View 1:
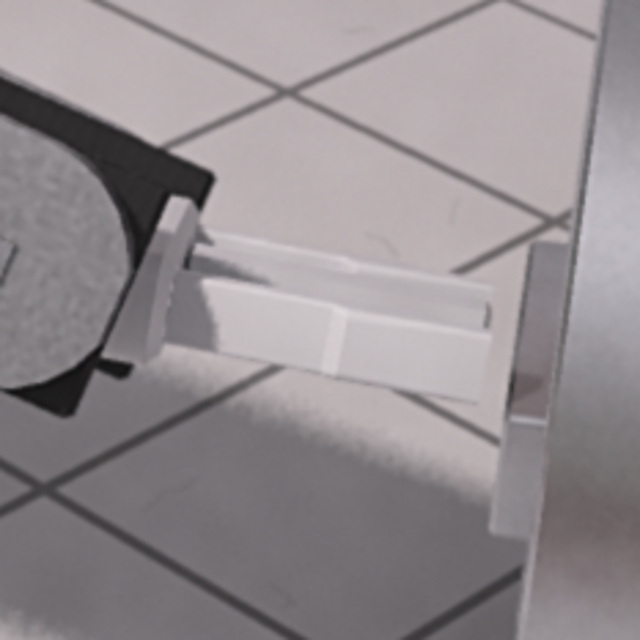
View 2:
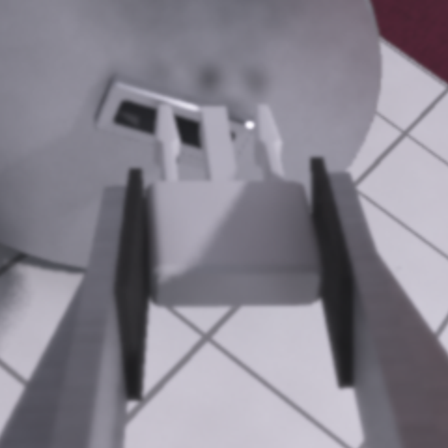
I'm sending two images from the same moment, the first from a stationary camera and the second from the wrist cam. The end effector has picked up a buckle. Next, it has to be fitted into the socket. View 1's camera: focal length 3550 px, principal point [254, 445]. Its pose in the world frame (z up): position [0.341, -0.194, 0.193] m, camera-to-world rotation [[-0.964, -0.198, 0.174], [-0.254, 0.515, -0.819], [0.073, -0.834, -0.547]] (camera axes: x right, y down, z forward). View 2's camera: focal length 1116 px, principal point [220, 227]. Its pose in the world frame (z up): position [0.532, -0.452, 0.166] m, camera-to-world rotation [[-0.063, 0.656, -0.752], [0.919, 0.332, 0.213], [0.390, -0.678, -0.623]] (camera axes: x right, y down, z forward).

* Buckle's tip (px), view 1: [485, 341]
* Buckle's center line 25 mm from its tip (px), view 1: [154, 276]

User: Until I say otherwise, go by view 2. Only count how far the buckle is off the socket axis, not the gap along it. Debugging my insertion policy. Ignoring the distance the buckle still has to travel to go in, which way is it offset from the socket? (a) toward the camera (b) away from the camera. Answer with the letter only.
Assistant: a

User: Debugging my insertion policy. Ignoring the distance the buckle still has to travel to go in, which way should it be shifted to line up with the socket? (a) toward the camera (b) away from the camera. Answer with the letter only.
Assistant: b
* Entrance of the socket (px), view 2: [174, 128]
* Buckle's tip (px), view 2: [212, 117]
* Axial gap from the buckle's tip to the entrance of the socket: 2.1 mm
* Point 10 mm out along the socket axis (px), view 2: [175, 164]

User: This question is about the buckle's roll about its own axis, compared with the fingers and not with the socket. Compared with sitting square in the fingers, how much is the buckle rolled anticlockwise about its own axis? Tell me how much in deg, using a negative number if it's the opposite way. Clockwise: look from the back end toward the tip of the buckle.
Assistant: -7
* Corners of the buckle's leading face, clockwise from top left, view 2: [157, 103], [268, 104], [265, 130], [156, 129]
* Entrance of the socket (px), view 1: [509, 382]
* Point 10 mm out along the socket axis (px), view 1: [379, 365]
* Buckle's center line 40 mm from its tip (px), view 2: [235, 269]
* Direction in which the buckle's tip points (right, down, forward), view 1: [0.98, 0.19, -0.02]
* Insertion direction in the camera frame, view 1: [0.99, 0.14, -0.08]
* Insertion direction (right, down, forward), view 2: [-0.05, -0.69, 0.72]

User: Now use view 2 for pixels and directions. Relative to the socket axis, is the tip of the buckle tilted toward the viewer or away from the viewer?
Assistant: Away

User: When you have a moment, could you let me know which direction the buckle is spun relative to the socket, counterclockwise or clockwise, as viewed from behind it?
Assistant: Counterclockwise
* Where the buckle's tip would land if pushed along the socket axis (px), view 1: [514, 345]

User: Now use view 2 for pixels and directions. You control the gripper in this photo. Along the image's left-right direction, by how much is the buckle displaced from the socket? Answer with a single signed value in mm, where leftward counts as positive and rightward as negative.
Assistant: -6.7 mm

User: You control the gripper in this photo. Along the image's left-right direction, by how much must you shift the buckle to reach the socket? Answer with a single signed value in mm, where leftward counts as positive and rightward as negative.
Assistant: +6.7 mm

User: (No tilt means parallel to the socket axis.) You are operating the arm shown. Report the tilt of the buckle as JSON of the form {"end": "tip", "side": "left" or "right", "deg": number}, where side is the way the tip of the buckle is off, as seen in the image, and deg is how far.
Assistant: {"end": "tip", "side": "left", "deg": 3}

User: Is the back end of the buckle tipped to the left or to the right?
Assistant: right
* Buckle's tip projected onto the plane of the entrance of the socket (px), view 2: [211, 109]
